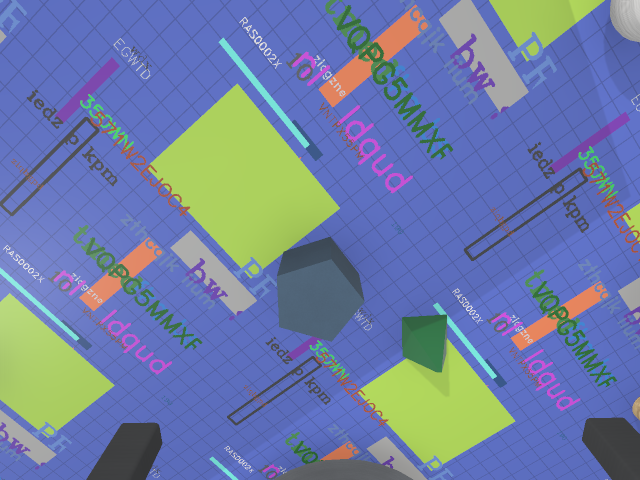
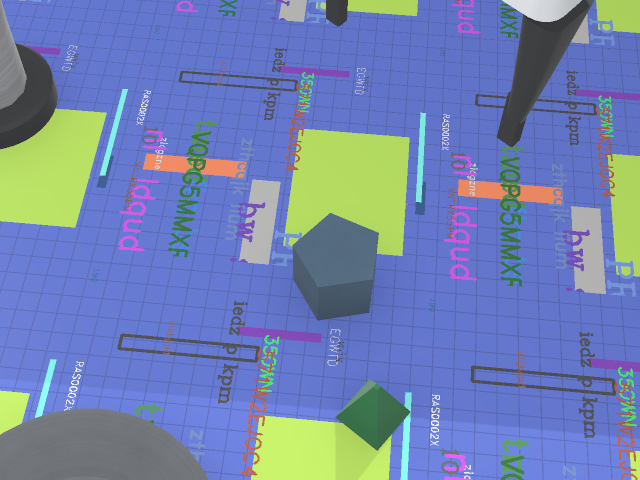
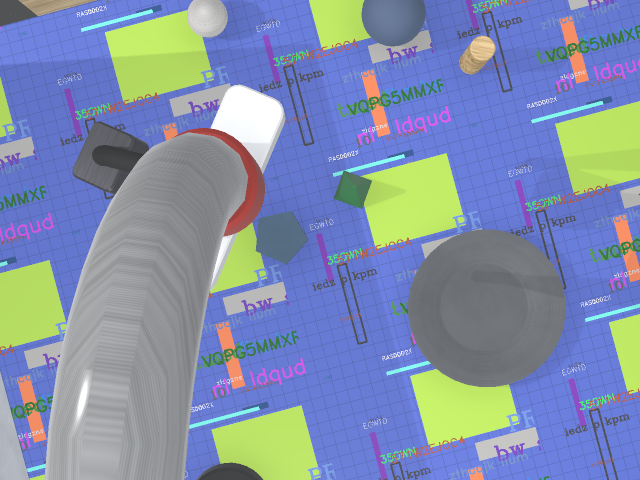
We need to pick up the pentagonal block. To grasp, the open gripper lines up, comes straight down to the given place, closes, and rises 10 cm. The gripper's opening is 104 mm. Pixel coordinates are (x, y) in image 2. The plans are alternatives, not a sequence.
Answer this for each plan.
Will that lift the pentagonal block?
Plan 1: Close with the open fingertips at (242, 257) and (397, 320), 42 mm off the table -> No.
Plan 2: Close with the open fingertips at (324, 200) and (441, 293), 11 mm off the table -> No.
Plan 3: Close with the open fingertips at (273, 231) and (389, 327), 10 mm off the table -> Yes.
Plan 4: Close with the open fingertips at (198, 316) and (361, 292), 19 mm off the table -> No.
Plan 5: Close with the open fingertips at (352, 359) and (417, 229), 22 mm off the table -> No.
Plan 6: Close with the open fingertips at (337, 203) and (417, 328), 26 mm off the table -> No.
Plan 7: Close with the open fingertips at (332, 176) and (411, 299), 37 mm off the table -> No.
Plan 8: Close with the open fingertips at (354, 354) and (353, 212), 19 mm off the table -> Yes.
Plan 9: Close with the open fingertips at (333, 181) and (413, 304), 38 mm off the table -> No.
